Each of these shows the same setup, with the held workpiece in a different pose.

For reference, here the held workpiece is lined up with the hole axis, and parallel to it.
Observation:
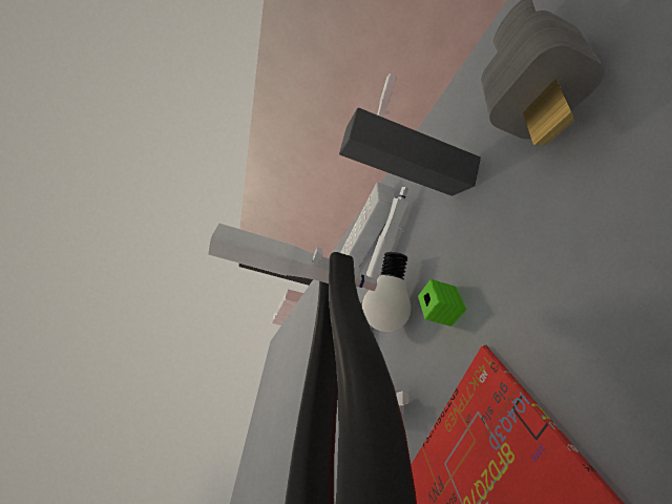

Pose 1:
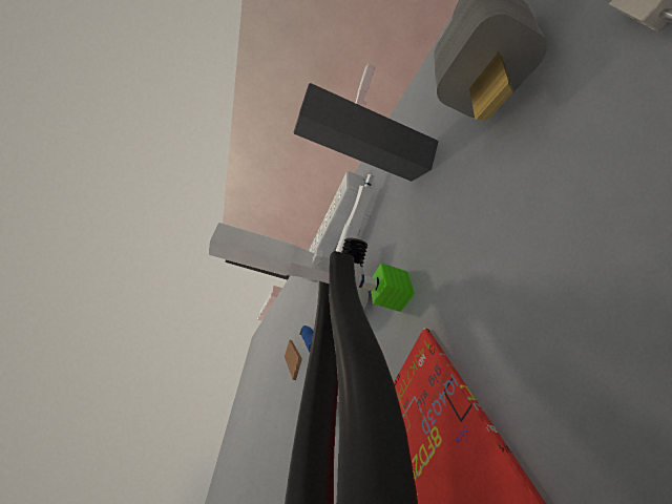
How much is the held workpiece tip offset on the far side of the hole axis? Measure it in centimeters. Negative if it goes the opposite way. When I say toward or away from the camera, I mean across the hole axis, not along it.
-0.11
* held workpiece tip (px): [375, 283]
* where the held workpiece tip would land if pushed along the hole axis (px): [377, 284]

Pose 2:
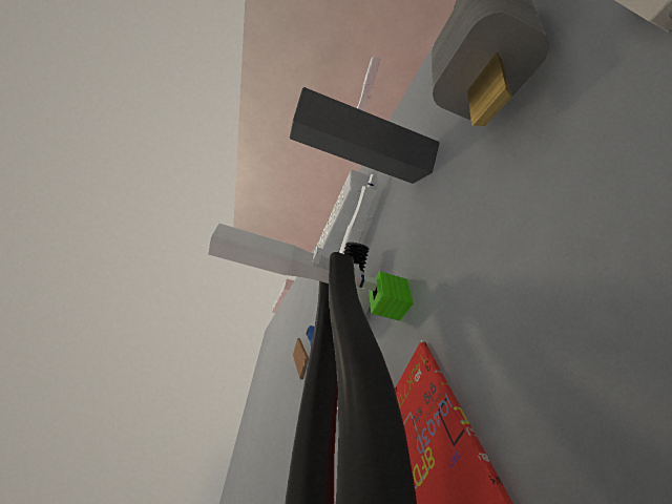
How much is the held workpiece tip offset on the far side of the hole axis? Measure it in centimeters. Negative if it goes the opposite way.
0.18
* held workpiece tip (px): [375, 284]
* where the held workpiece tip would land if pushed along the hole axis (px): [375, 284]

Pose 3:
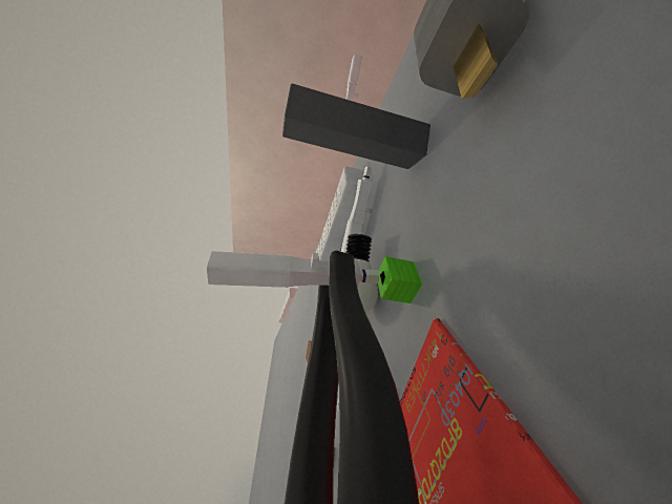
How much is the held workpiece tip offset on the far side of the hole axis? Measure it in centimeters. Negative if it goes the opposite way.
0.16
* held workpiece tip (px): [377, 275]
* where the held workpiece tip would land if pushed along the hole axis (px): [381, 276]

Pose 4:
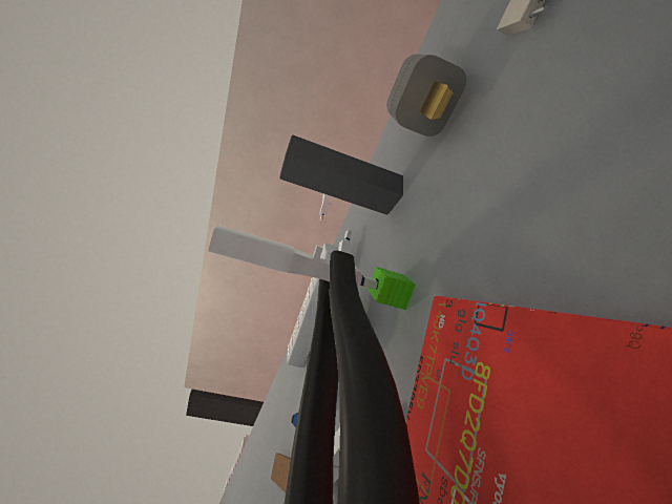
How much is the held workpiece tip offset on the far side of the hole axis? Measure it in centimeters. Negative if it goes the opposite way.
0.01
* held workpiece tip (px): [375, 284]
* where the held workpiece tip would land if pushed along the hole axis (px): [375, 284]

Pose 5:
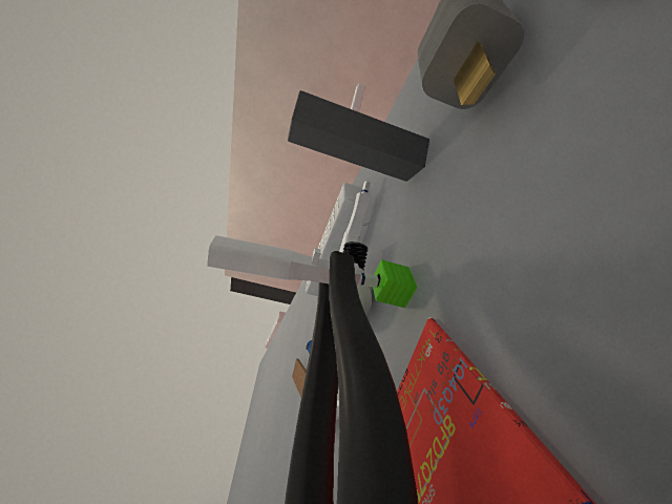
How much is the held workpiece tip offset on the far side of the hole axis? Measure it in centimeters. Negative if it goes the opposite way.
0.09
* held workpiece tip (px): [376, 280]
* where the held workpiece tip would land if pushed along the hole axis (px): [377, 281]

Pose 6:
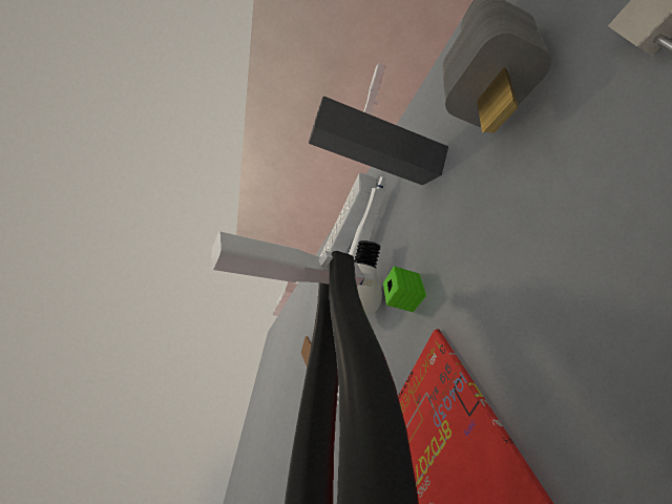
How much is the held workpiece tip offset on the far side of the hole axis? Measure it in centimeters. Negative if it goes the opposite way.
0.00
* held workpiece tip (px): [371, 279]
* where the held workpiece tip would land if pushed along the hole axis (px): [389, 285]

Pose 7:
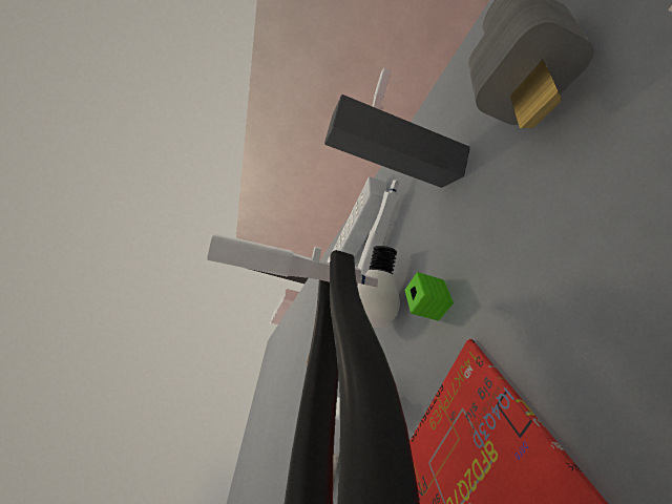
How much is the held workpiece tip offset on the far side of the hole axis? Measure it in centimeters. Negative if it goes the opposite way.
0.38
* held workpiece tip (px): [376, 282]
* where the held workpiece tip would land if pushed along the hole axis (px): [410, 291]
